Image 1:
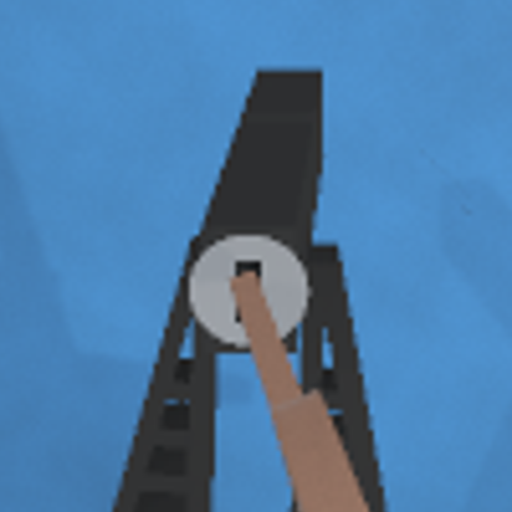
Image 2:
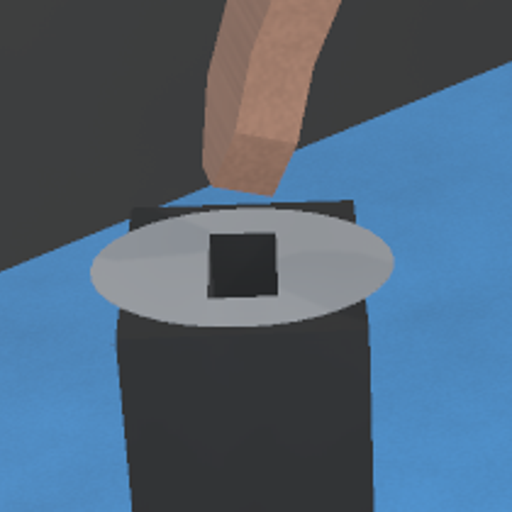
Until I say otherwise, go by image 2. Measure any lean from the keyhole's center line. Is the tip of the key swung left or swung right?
It's swung left.

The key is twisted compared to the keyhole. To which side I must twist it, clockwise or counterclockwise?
Clockwise

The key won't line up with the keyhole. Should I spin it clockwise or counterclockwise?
Spin it 13° clockwise.

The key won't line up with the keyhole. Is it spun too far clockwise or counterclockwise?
It's spun 13° too far counterclockwise.

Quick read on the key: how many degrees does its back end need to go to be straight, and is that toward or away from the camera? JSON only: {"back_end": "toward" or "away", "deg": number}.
{"back_end": "away", "deg": 3}

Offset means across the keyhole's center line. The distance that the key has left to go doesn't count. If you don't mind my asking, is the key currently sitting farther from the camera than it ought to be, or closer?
farther

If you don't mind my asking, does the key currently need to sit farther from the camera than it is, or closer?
closer
